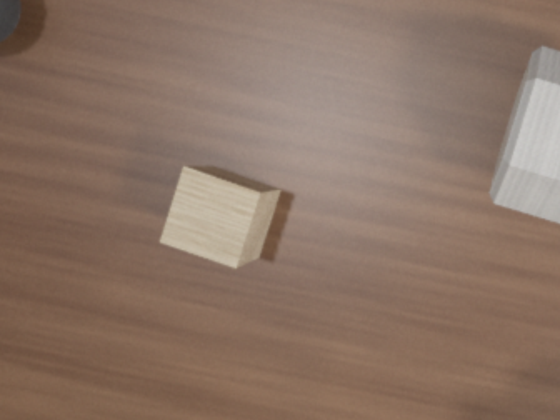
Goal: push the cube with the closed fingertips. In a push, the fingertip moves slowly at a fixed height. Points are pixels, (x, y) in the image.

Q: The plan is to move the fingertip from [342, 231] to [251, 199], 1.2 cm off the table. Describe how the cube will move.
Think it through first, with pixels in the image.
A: In the image, it goes mostly left.
The center of mass is at [223, 214].
The push's line passes above the center of mass.
Pushing left, above the center of mass, turns it counterclockwise.
Answer: It slides, and turns counterclockwise by about 20° (seen from above).
